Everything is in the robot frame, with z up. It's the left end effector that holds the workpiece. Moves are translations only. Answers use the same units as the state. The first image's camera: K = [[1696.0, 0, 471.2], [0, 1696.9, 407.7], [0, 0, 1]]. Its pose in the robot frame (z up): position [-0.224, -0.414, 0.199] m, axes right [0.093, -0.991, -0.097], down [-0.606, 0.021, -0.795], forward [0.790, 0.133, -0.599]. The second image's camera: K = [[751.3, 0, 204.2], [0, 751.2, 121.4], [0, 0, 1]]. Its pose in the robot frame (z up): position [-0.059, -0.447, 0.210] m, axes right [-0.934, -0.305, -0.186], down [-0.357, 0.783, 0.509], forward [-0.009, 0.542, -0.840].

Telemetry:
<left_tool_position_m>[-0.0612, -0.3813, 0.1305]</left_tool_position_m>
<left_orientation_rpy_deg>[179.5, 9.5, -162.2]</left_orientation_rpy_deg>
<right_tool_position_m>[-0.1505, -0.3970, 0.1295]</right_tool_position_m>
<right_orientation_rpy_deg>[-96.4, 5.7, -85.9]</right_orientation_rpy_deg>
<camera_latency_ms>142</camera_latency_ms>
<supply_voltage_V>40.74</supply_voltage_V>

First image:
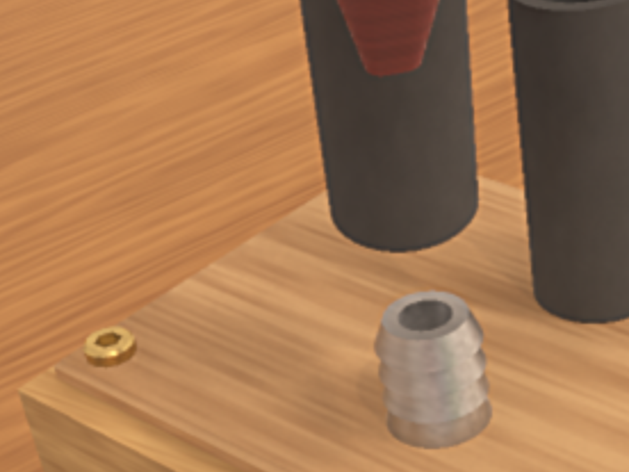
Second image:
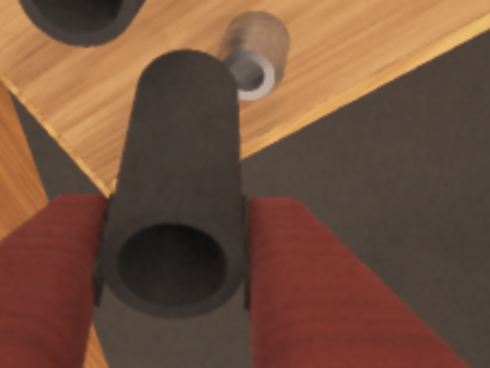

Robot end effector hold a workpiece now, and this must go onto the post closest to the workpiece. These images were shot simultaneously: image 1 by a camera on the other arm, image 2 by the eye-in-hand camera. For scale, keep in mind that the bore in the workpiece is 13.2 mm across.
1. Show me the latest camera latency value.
142 ms
